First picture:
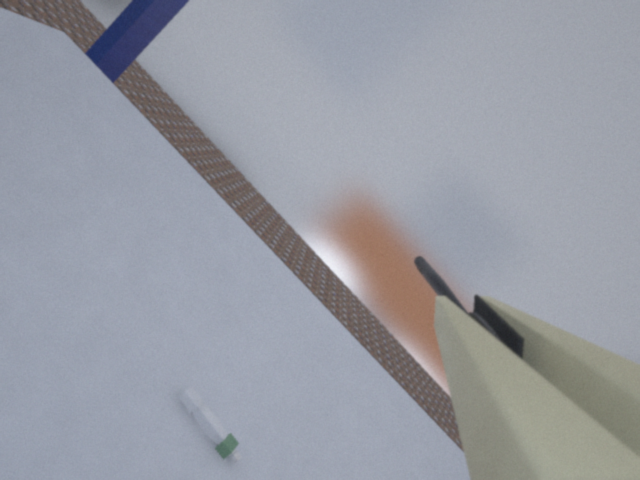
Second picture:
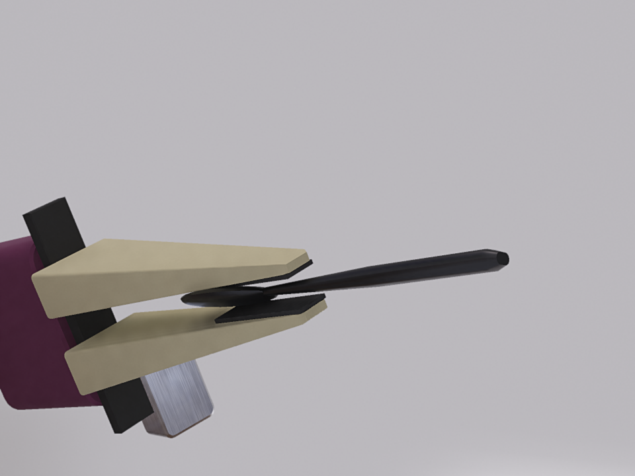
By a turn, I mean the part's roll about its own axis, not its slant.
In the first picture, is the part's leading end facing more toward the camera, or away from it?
away
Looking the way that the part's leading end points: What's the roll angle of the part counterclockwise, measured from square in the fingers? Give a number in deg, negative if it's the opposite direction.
28
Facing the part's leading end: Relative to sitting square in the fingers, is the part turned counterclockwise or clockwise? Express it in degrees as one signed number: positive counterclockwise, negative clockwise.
-28
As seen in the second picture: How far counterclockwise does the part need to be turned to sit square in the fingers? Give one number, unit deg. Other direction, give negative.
28
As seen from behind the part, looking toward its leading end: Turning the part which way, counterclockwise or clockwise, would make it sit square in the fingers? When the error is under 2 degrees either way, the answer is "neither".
clockwise
